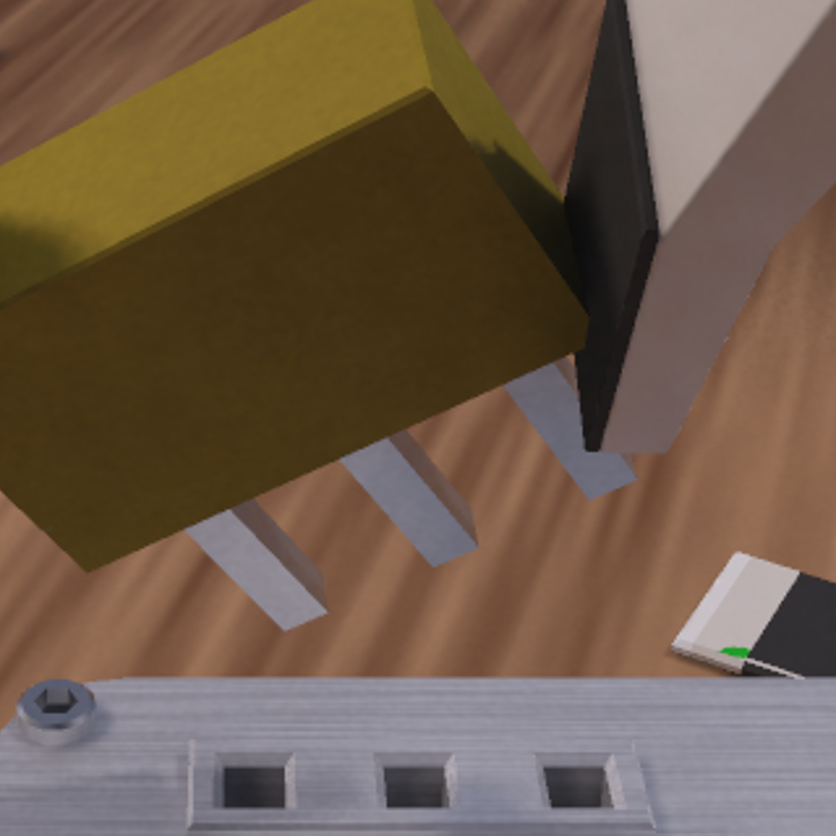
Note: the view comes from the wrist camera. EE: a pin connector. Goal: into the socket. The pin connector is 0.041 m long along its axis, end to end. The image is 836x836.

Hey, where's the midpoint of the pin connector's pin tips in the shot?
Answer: (452, 537)

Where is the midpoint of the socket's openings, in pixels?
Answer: (416, 779)

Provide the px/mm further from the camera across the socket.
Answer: 9.1

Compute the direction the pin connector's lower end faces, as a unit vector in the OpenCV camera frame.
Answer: [0.51, 0.61, 0.60]

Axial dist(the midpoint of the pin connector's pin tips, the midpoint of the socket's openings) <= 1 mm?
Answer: No

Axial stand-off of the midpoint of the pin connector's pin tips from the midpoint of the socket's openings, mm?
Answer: 21 mm

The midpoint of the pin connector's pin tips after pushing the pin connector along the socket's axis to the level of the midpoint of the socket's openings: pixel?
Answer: (438, 770)

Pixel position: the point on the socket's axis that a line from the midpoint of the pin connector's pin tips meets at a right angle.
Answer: (428, 546)

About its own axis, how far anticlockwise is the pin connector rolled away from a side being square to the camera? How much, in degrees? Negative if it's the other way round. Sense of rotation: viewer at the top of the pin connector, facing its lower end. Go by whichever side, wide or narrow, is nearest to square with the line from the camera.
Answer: -22

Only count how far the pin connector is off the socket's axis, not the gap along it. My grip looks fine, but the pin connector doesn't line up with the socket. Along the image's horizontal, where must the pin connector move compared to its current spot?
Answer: To the left of it.

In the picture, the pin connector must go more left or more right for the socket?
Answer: More left

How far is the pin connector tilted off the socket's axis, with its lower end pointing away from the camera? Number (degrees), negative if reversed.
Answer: +21

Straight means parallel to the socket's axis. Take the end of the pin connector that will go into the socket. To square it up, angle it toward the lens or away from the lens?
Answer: Toward the lens

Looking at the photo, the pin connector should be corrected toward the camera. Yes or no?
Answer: Yes

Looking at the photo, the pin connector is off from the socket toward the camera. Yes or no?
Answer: No

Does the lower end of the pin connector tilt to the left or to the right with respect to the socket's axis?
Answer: Right

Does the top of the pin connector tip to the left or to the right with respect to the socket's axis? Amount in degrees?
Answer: Left, 29°

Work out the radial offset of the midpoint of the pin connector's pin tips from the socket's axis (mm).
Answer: 2 mm
